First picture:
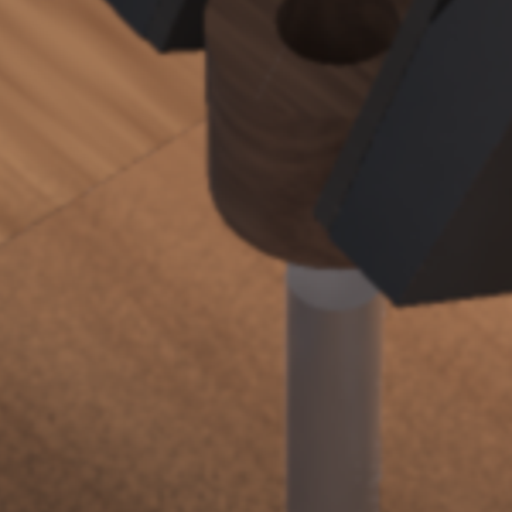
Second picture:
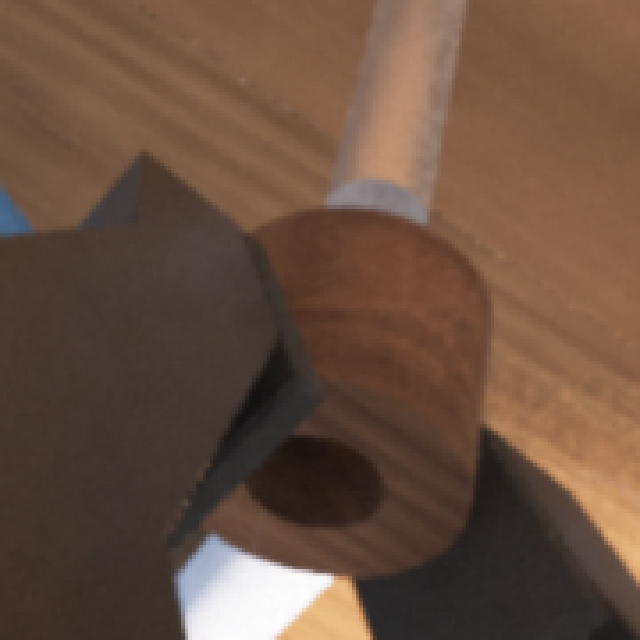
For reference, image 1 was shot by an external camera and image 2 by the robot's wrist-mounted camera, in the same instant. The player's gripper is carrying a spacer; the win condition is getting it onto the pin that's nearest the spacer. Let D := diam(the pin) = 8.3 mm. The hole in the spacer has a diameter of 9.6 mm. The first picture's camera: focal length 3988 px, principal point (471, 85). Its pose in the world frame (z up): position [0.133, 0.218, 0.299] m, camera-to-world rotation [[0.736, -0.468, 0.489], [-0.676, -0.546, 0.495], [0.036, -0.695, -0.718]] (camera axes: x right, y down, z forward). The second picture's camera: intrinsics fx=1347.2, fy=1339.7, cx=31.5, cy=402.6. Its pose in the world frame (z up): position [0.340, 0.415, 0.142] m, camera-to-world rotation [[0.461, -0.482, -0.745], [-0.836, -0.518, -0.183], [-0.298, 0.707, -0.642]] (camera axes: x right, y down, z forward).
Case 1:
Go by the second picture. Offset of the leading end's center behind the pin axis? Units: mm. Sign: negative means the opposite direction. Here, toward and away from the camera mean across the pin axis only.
-0.1
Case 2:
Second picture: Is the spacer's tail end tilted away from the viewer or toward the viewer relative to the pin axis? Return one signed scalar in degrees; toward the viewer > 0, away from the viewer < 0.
0
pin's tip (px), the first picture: (335, 272)
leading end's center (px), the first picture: (335, 176)
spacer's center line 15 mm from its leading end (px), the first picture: (337, 45)
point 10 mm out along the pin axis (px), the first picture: (337, 190)
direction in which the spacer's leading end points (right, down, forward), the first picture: [-0.03, 0.70, 0.72]
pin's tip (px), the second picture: (373, 220)
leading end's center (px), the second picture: (351, 311)
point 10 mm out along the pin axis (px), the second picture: (356, 300)
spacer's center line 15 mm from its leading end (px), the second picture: (318, 455)
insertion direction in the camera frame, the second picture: [0.30, -0.71, 0.64]
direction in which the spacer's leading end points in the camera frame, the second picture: [0.30, -0.71, 0.64]
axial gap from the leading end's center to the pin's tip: 11.4 mm
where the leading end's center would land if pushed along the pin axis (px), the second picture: (371, 218)
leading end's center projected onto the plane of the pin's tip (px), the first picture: (334, 271)
